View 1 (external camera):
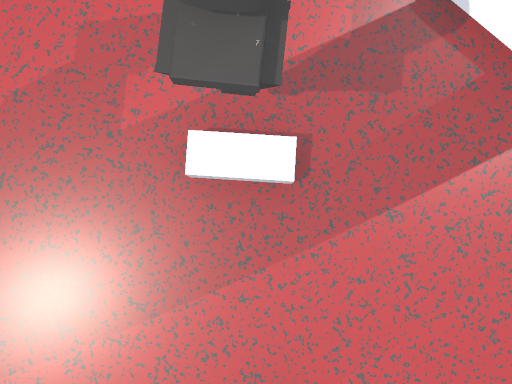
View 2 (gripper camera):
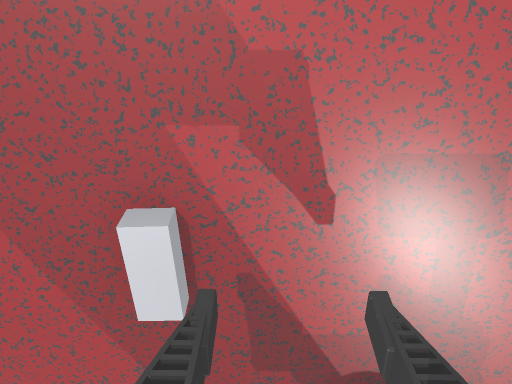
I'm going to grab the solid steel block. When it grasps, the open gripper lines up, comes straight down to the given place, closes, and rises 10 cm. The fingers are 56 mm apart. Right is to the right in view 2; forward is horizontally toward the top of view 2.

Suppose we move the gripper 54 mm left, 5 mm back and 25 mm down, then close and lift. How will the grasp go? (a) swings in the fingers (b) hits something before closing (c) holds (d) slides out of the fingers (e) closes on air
c

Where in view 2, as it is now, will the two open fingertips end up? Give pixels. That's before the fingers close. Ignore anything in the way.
(101, 269) and (228, 271)

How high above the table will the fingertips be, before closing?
8 mm
